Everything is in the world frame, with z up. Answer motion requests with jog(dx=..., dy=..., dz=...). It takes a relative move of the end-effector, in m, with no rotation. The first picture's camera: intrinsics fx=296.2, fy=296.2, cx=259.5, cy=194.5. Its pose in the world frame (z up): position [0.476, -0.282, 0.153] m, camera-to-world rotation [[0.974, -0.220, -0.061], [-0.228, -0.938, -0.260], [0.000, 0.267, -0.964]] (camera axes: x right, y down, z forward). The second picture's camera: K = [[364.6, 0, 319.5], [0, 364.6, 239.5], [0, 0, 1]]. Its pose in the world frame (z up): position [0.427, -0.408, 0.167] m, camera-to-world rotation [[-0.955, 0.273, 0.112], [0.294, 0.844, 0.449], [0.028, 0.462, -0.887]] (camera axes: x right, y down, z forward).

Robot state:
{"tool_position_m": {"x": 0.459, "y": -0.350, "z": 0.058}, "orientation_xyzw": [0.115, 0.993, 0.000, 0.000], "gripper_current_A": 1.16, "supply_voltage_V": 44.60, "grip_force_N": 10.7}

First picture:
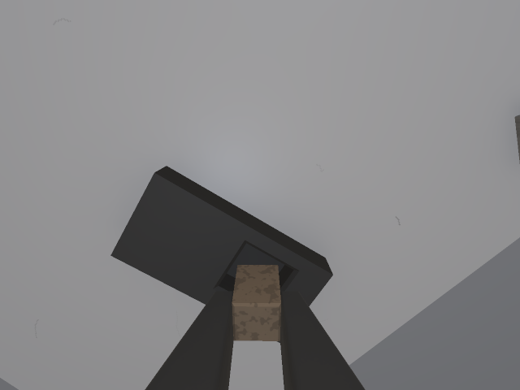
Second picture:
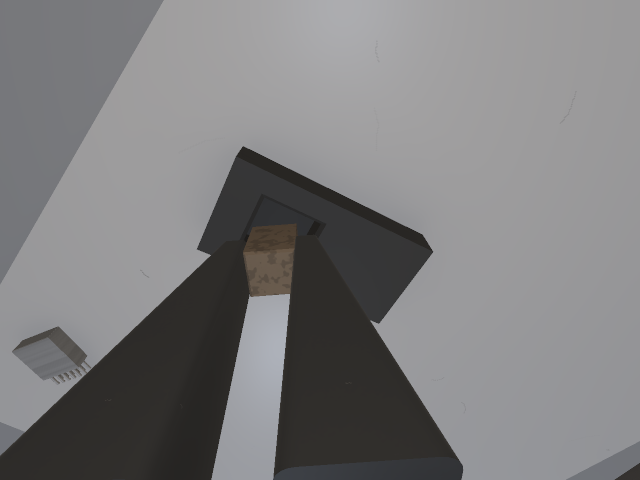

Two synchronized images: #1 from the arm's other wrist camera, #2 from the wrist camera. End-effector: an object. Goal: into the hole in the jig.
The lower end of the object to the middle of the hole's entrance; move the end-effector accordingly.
jog(dx=-0.001, dy=-0.001, dz=-0.003)
